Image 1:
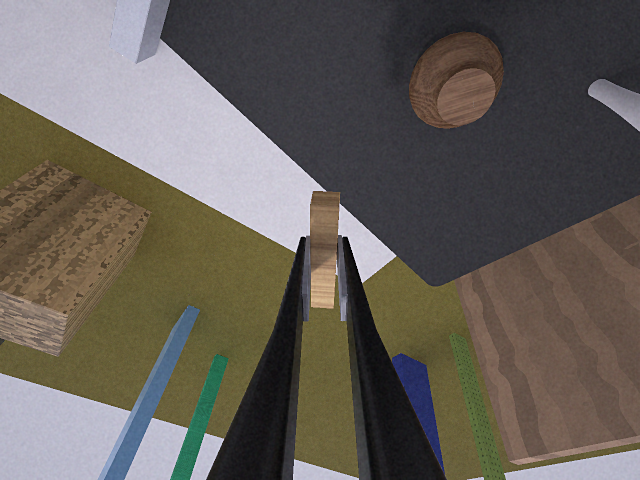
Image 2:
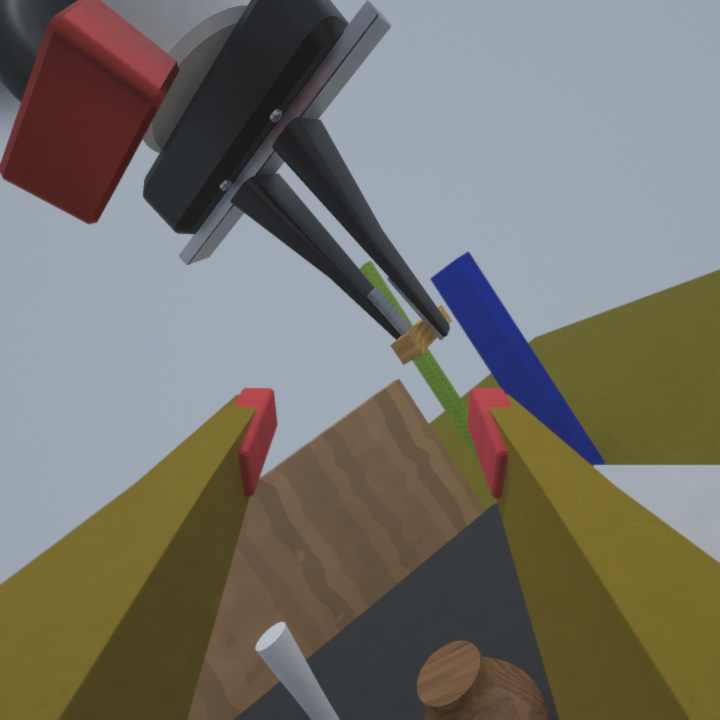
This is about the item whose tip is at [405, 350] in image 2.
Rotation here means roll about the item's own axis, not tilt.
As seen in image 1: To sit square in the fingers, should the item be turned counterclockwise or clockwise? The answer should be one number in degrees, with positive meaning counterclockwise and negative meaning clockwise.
5

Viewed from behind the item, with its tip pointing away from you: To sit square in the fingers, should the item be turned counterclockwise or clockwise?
clockwise

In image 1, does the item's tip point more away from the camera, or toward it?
toward
